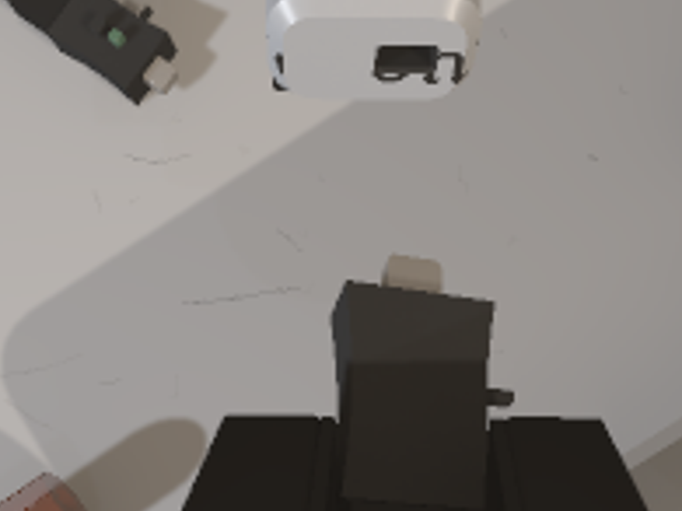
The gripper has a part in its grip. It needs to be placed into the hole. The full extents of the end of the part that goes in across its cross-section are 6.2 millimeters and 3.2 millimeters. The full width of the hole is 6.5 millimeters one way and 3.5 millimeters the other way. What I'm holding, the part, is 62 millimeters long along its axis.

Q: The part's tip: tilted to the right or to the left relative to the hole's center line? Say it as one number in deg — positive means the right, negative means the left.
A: 3

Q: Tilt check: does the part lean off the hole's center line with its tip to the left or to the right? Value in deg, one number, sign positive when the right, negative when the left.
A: 3
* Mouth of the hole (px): [406, 59]

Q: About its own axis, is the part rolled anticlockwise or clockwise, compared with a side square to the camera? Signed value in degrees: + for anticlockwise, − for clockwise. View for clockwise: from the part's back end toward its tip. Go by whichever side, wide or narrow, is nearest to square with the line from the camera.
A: -16
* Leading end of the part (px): [411, 263]
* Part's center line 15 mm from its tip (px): [410, 390]

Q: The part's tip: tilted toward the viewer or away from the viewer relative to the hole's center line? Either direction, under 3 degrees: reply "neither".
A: neither
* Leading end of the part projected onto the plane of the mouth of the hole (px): [399, 70]

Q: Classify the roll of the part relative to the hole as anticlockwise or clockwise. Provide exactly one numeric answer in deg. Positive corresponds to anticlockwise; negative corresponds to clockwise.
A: -11
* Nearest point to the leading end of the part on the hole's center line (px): [418, 255]

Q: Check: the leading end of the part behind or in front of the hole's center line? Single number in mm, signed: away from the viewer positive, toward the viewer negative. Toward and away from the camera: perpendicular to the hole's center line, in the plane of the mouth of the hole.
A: 1.6
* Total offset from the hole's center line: 1.8 mm
